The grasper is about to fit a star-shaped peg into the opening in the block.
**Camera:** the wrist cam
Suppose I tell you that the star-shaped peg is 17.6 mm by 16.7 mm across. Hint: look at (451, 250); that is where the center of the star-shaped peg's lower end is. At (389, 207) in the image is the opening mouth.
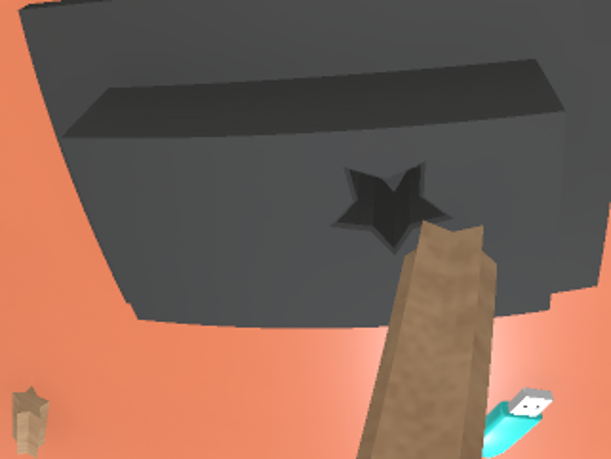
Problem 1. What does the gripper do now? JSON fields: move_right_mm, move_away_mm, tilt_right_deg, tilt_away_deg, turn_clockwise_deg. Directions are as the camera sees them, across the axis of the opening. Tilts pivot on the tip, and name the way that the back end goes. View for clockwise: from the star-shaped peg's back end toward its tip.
{"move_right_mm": -11.3, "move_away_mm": -4.1, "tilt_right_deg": 11, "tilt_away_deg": -4, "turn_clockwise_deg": -4}

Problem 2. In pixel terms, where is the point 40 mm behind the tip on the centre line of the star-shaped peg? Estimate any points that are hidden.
(420, 445)

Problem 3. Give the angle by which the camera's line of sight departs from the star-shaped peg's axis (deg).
47°

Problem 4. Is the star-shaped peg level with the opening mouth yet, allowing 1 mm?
No

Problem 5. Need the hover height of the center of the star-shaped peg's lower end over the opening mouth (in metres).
0.009 m

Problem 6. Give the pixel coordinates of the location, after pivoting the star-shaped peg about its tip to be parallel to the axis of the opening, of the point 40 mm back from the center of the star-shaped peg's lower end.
(474, 436)

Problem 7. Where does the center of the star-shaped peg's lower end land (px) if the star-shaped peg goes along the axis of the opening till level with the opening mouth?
(447, 219)
